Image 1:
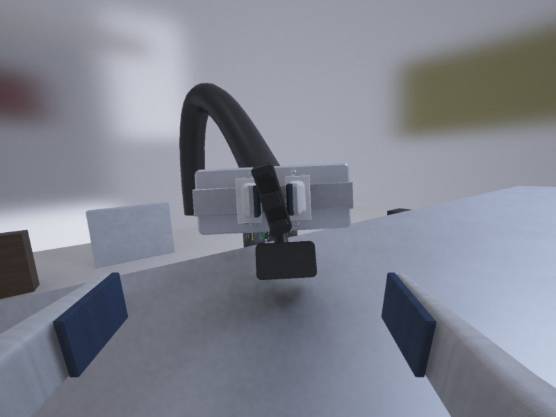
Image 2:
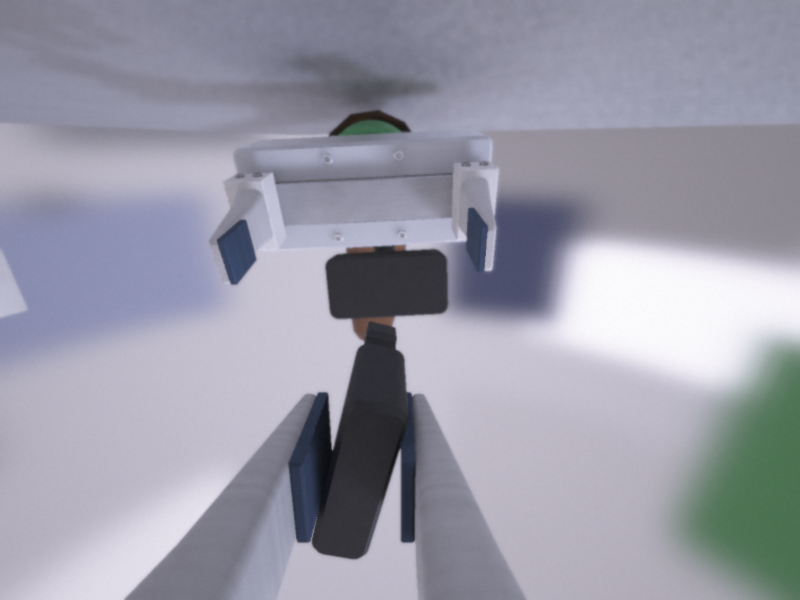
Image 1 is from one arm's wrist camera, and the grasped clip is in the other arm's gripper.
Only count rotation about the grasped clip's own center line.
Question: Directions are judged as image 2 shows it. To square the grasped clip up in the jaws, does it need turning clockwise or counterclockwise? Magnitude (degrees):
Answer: 14° counterclockwise
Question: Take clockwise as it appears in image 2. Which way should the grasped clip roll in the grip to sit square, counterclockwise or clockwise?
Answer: Counterclockwise
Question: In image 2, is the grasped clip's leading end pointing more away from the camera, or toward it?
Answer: Away
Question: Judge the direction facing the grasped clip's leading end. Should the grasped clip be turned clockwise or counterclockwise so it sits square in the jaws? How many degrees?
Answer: 14° clockwise
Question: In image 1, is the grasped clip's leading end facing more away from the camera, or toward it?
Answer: Toward
